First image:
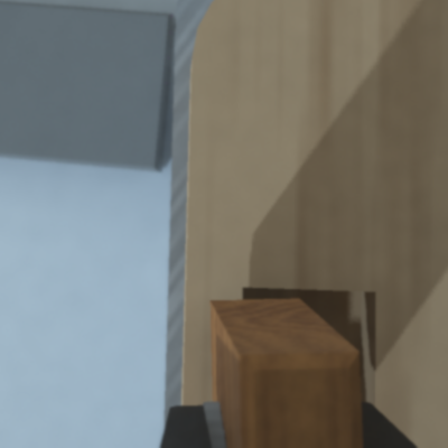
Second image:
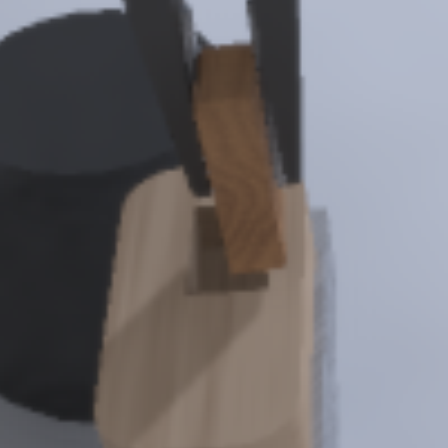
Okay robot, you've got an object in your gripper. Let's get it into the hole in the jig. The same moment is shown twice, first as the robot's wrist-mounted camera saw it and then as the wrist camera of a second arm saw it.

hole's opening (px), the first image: (307, 401)
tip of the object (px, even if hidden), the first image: (256, 387)
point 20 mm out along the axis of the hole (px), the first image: (333, 437)
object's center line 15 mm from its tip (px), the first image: (273, 421)
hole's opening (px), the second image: (229, 246)
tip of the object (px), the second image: (259, 241)
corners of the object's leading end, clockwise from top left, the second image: (239, 215), (280, 209), (281, 268), (238, 274)
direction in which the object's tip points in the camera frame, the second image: [0.08, 0.66, 0.75]
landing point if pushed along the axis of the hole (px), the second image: (261, 250)
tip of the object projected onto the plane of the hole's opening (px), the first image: (255, 385)

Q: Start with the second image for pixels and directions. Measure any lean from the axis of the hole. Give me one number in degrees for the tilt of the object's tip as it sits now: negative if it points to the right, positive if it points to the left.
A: -2°

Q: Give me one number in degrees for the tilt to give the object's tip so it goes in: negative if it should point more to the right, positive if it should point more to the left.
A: +2°

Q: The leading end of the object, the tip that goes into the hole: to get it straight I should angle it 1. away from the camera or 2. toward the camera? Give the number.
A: 1

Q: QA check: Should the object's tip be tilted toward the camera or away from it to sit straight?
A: The tip should be tilted 3° away from the camera.

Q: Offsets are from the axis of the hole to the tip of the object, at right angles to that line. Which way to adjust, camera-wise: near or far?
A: Far.

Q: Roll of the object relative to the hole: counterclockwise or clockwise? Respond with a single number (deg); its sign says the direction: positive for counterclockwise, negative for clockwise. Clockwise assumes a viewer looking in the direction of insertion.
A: 3

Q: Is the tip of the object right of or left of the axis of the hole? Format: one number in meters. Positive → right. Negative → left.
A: 0.0051

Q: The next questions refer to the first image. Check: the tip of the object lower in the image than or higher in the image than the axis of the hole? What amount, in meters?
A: 0.0016 m higher

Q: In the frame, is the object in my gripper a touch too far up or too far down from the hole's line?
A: up

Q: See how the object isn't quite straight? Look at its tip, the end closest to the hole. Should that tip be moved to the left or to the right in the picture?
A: Right

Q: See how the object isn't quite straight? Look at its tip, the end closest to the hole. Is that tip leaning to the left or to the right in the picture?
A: Left
